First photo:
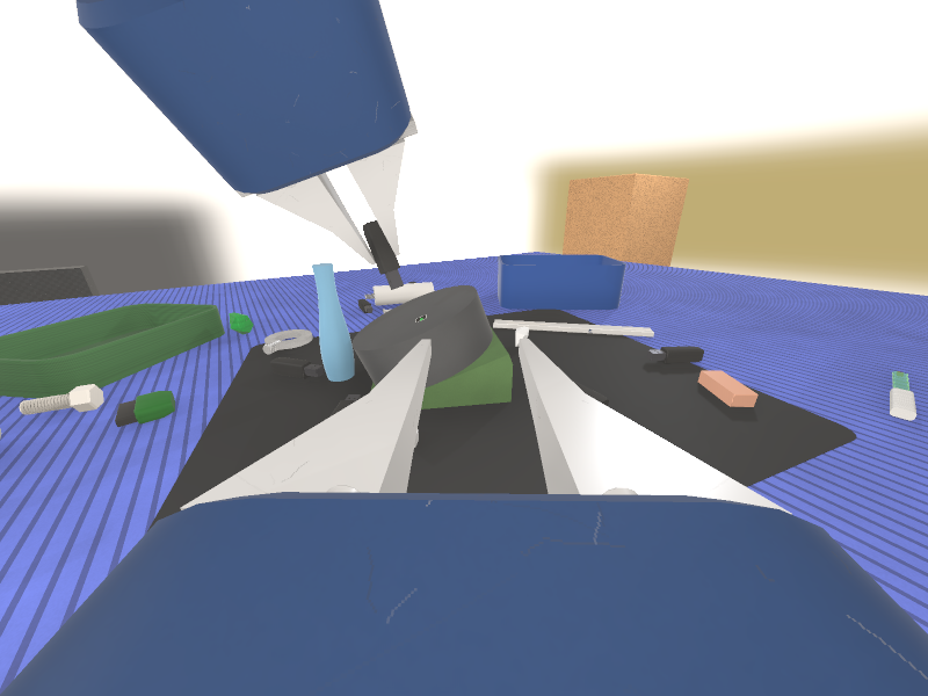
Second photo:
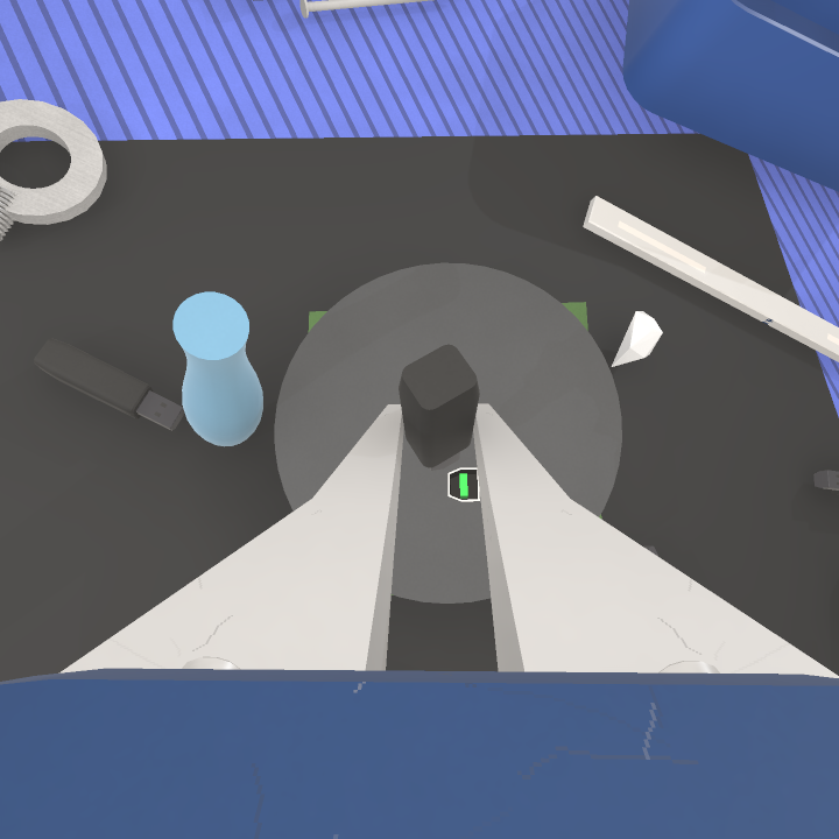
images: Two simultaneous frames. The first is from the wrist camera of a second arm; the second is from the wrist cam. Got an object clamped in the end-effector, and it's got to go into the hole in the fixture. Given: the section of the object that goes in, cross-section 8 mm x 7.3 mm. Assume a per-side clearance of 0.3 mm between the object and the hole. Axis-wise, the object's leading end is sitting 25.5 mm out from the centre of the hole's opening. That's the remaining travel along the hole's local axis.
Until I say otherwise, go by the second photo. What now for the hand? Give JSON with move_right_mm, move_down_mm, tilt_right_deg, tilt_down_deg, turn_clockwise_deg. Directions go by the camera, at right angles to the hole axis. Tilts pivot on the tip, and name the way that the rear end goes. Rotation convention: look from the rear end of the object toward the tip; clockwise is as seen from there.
{"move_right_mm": 6.3, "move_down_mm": 4.9, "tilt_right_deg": -3, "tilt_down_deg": 8, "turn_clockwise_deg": 31}

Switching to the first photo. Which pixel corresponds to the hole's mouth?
(420, 318)

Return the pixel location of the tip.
(397, 287)

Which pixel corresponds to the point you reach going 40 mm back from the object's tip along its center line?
(374, 230)

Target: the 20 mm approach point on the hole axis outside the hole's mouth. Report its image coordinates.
(408, 293)

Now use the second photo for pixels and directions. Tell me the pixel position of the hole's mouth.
(463, 484)

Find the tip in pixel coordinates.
(437, 454)

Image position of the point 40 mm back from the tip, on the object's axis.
(439, 388)

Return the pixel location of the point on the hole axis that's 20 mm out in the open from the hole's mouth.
(463, 476)

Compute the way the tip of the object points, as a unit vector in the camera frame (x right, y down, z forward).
[0.03, 0.35, 0.94]

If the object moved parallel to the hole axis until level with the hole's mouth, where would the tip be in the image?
(441, 467)

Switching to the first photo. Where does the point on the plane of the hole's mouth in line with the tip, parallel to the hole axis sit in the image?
(412, 320)
